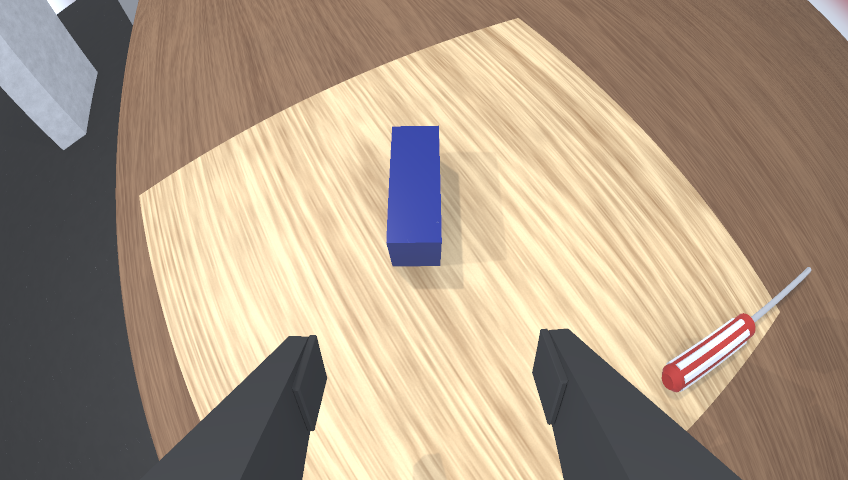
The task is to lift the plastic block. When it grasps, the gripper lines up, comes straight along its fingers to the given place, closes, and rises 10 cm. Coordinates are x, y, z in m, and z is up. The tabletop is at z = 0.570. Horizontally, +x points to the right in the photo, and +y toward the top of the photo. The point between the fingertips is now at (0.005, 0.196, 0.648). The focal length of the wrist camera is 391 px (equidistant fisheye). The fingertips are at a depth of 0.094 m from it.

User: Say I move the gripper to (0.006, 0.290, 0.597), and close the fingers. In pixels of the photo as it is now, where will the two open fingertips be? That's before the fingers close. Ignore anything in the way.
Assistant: (371, 163) and (487, 160)

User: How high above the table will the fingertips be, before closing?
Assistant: 0.027 m

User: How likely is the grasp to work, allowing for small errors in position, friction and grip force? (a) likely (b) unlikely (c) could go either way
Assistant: a

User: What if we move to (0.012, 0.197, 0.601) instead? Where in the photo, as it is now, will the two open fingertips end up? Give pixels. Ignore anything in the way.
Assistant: (374, 371) and (520, 366)

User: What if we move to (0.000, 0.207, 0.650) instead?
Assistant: (304, 314) and (517, 310)
